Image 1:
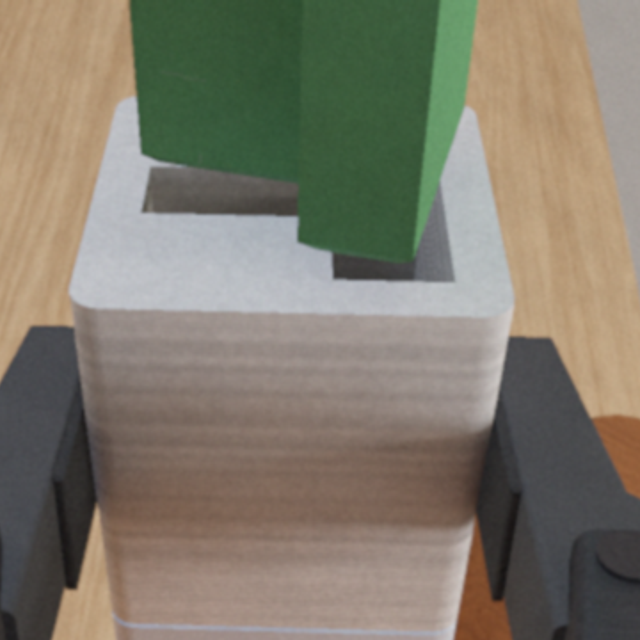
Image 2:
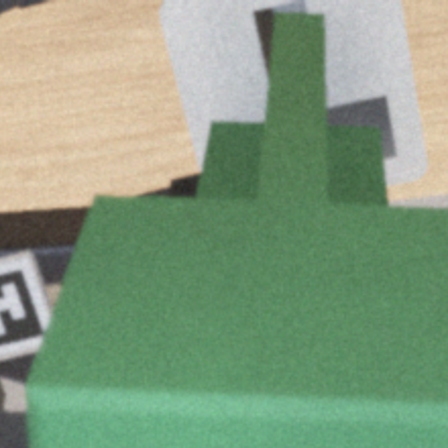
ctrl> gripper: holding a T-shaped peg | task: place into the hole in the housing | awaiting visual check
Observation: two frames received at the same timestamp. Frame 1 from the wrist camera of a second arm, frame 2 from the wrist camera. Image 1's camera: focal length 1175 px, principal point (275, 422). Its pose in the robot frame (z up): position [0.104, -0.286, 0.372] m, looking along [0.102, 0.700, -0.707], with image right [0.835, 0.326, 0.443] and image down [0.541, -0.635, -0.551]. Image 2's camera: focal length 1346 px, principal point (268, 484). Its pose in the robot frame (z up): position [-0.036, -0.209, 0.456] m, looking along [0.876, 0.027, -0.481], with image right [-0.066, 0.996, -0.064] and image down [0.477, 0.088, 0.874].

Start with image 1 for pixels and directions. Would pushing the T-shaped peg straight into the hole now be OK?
No. Roll the T-shaped peg 14 deg anticlockwise, as seen from its tail end. Then guide it straight in.
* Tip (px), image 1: (294, 168)
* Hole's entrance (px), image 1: (293, 192)
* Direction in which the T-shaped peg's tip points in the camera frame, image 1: [-0.01, 0.74, 0.68]
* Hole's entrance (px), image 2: (297, 92)
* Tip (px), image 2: (296, 97)
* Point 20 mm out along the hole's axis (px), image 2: (295, 140)
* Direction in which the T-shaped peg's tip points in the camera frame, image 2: [0.03, -0.56, 0.83]
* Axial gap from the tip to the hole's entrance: 2.3 mm
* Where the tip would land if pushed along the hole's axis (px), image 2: (296, 92)
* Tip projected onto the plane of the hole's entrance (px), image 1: (293, 192)

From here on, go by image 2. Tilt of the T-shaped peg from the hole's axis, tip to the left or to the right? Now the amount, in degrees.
0 deg

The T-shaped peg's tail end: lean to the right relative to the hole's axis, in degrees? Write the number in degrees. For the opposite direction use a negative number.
0
